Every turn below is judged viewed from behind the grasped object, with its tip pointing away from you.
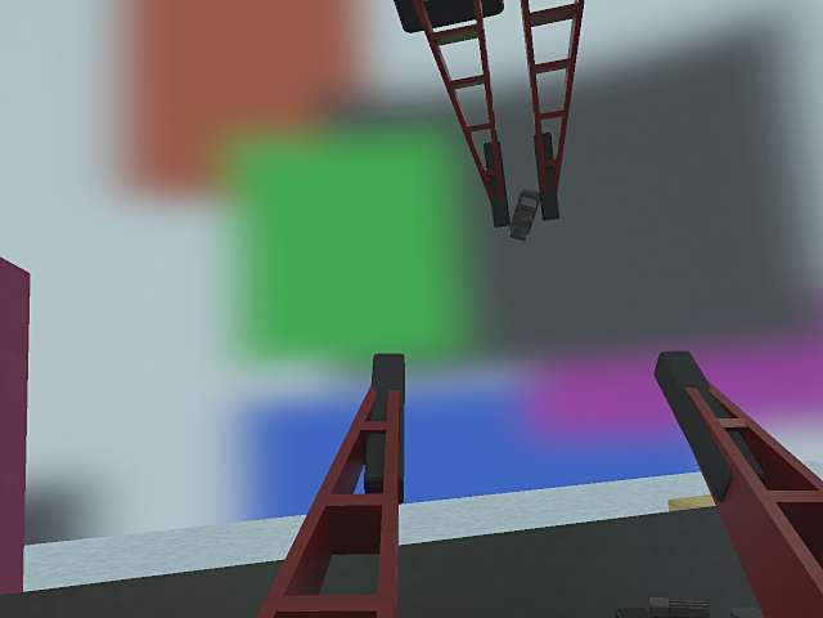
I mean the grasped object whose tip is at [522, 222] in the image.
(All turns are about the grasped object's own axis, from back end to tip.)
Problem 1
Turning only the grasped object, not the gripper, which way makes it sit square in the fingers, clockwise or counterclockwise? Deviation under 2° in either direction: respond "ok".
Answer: clockwise

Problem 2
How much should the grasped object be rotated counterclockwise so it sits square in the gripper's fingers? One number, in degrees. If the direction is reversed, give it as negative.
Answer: -24
